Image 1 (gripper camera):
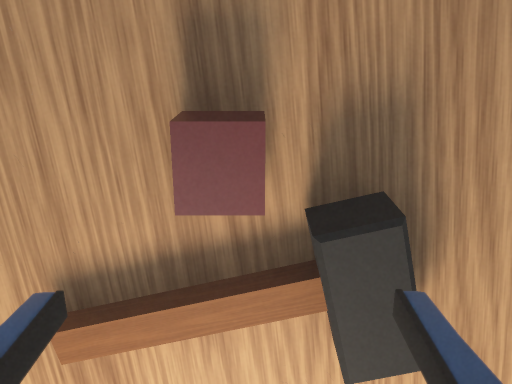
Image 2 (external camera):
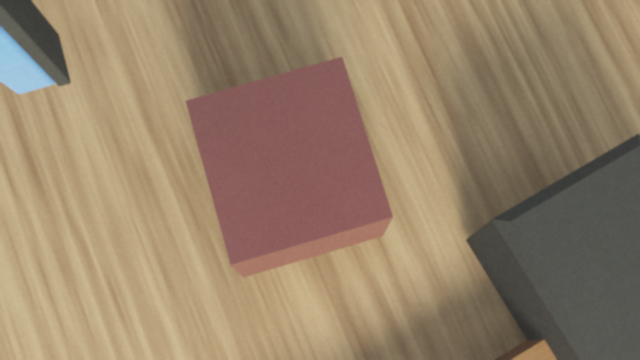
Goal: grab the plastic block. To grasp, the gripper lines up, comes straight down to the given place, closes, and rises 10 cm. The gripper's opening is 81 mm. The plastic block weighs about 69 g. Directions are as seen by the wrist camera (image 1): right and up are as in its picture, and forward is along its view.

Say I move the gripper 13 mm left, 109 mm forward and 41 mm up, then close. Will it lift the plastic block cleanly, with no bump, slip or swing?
Yes
